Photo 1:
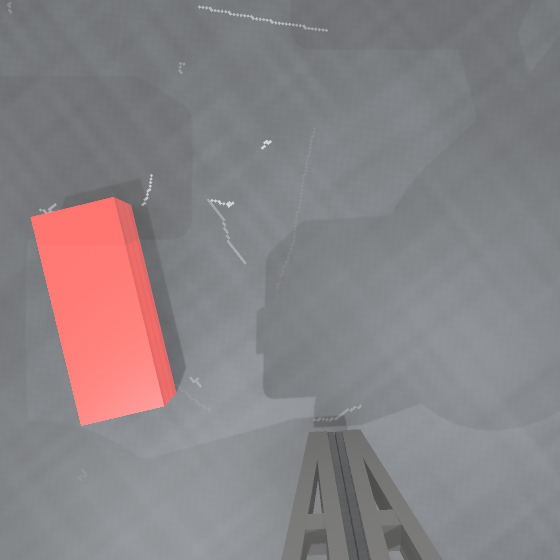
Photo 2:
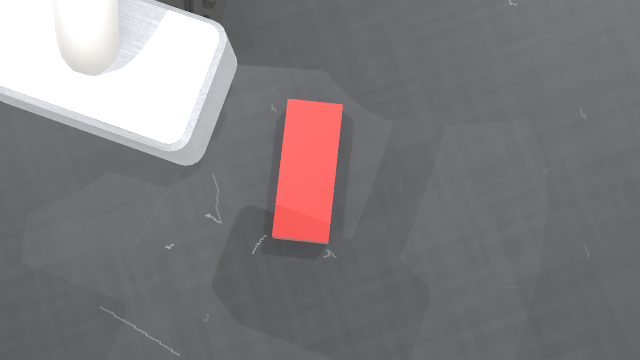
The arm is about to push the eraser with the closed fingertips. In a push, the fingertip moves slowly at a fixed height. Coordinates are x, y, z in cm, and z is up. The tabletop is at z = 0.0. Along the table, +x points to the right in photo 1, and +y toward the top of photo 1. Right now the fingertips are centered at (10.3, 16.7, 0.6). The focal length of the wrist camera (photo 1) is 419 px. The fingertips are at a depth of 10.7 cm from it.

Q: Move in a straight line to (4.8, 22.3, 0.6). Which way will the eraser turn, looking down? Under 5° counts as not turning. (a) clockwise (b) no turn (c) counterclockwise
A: c

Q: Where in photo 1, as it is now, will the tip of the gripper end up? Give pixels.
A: (121, 221)
